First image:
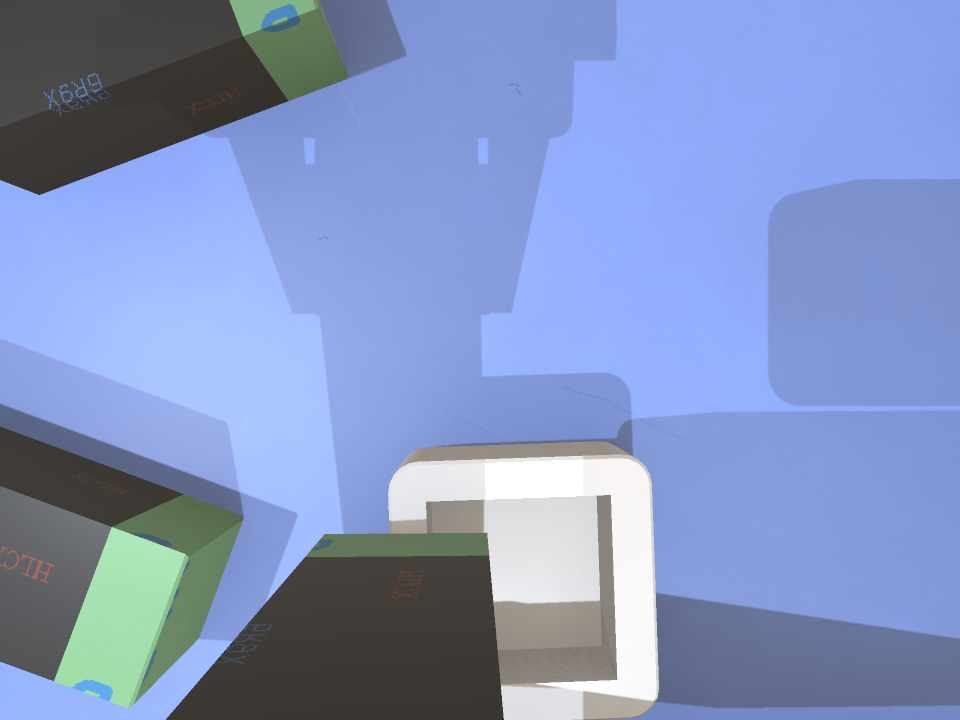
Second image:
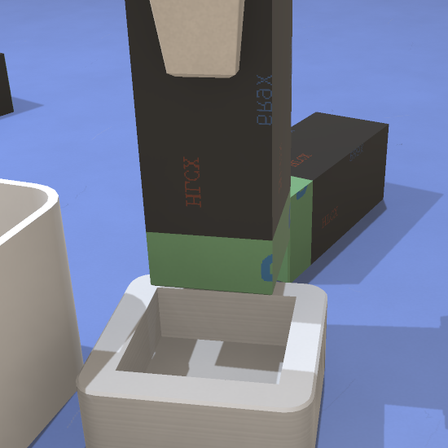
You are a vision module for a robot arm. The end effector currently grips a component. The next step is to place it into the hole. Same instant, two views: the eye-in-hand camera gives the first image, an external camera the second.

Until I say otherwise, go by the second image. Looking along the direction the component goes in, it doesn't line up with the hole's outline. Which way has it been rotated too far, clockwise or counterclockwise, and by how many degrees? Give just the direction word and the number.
clockwise 2

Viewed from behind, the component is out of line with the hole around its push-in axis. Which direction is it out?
Clockwise

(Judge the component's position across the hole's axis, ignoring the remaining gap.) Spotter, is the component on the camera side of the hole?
No

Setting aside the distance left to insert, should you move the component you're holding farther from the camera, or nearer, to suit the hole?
Nearer

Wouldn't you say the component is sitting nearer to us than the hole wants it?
No

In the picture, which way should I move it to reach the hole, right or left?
left

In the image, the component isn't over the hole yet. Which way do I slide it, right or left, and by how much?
Left, 3.9 mm

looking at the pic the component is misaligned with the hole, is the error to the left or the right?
to the right
